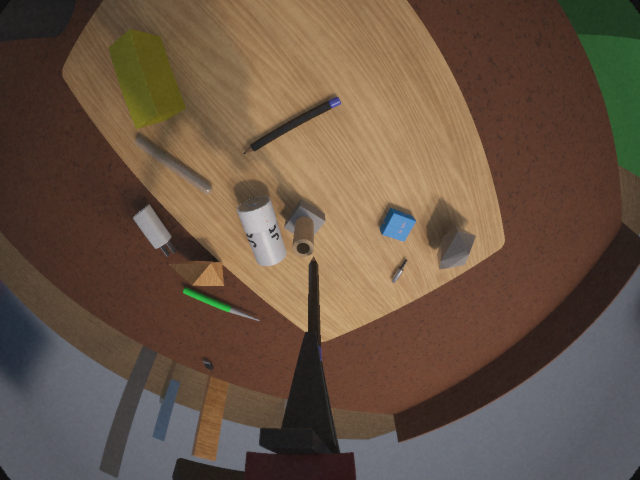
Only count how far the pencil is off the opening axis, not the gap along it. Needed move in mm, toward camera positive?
8.0 mm

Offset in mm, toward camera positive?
-8.0 mm

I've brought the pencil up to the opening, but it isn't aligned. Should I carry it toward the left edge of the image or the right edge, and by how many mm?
The left edge, 8.7 mm

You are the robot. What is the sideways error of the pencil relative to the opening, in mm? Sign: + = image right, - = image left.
+8.7 mm
